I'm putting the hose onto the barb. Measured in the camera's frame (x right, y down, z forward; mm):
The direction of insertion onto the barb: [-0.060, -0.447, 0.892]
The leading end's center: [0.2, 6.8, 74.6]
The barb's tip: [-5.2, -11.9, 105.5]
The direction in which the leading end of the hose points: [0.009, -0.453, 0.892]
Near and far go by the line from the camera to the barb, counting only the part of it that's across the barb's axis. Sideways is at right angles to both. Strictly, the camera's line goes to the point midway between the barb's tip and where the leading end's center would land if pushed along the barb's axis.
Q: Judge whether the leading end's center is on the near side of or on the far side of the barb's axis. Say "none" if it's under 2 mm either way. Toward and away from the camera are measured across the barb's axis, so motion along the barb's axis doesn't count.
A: far side

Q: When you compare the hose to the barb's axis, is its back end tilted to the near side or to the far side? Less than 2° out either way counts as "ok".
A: ok

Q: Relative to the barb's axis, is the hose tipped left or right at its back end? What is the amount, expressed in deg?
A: left, 4°

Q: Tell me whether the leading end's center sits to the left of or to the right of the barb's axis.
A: right
